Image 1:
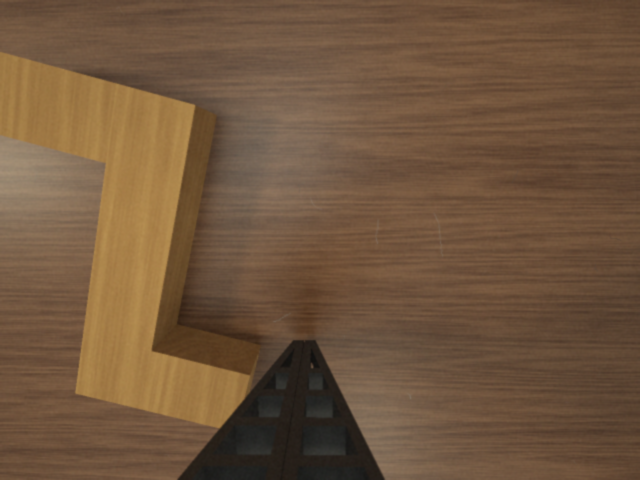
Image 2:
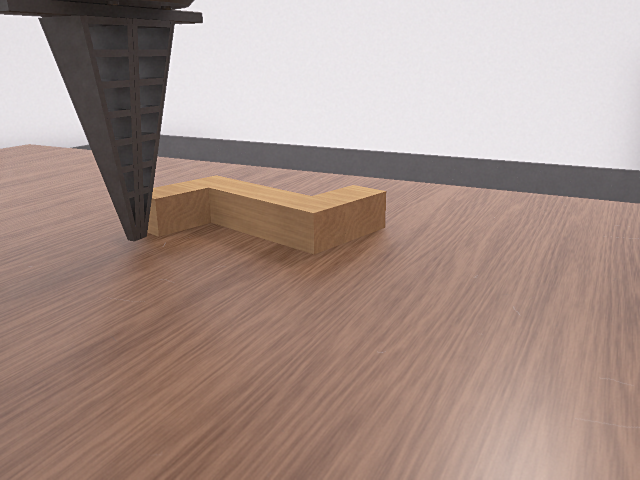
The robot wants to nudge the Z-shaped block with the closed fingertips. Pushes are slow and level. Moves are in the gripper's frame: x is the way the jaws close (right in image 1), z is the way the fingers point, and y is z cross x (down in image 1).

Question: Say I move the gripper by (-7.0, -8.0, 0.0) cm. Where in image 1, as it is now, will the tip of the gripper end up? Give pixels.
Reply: (110, 147)

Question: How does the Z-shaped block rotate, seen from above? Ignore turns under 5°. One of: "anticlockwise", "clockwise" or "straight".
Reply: anticlockwise
